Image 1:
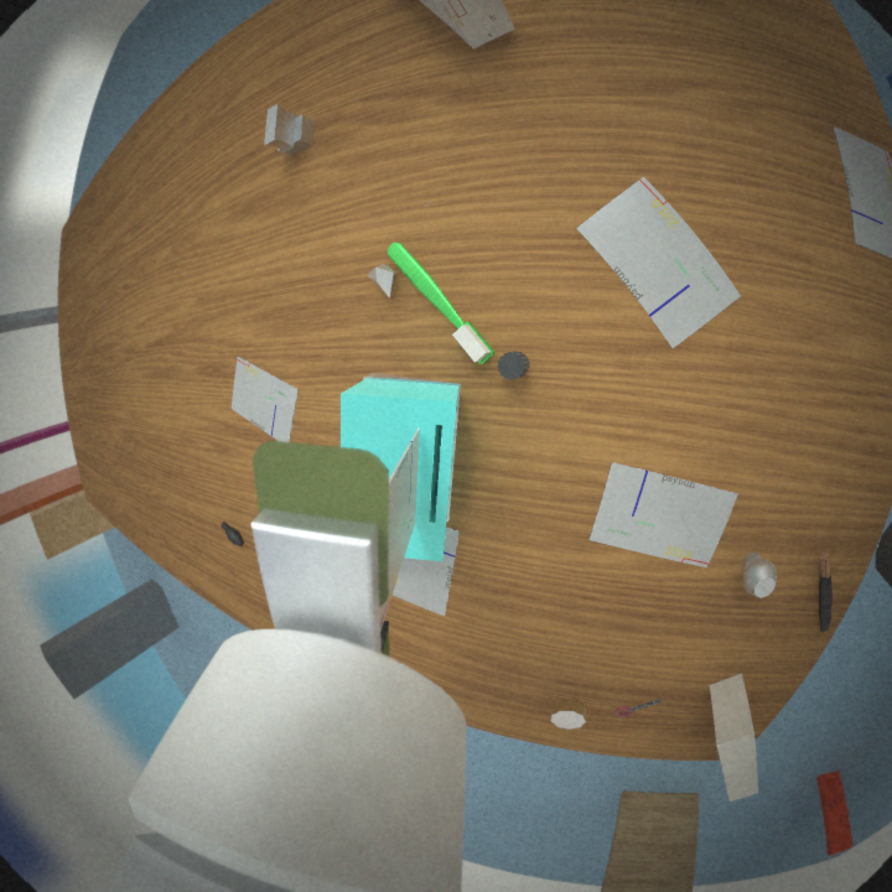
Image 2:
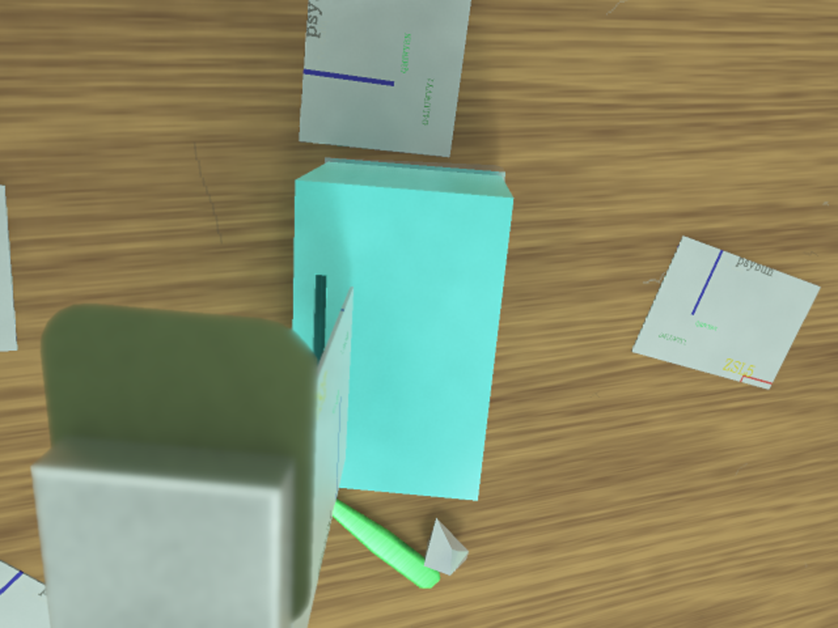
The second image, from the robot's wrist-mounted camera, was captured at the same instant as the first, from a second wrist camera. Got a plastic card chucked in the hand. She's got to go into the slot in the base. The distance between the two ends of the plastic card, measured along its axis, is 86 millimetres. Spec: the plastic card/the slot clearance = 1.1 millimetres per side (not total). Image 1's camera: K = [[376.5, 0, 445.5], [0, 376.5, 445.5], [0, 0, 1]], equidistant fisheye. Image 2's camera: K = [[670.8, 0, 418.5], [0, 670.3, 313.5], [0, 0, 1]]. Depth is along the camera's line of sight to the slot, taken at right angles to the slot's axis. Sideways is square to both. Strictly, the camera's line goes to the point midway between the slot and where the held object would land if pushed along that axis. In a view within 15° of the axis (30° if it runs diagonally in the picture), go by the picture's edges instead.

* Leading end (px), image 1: (416,477)
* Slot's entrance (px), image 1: (435,476)
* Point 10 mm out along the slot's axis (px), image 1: (433,484)
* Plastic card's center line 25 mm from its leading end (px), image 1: (408,499)
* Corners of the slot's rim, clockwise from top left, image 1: (435,424), (442,425), (435,523), (429,522)
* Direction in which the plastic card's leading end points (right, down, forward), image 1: [0.09, -0.32, 0.94]
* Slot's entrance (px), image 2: (318,366)
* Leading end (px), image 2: (347,375)
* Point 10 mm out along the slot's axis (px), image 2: (311,380)
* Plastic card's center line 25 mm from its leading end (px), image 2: (337,413)
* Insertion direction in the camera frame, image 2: [0.05, -0.31, 0.95]
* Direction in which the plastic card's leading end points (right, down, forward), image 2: [0.01, -0.30, 0.95]
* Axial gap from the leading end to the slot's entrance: 3.8 mm
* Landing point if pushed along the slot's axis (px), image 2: (349,370)
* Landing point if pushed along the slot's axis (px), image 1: (417,474)
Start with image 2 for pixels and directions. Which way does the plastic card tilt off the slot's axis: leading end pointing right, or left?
Left
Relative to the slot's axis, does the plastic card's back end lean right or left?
Right
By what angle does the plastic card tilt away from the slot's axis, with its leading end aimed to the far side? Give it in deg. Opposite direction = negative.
1
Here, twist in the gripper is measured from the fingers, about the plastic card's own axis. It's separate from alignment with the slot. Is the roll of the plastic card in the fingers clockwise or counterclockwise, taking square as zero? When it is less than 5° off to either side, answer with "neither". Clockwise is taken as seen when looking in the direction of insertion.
neither
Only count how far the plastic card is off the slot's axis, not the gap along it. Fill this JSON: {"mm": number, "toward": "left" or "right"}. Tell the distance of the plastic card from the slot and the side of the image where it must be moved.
{"mm": 9.0, "toward": "left"}
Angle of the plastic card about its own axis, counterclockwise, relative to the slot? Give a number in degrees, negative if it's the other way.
0
